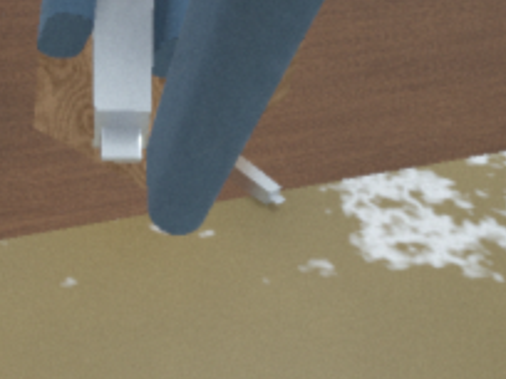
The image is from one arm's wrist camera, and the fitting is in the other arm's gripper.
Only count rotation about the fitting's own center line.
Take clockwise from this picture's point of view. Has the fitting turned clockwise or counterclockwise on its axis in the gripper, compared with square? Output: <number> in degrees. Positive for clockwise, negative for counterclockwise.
-14
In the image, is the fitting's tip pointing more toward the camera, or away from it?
toward
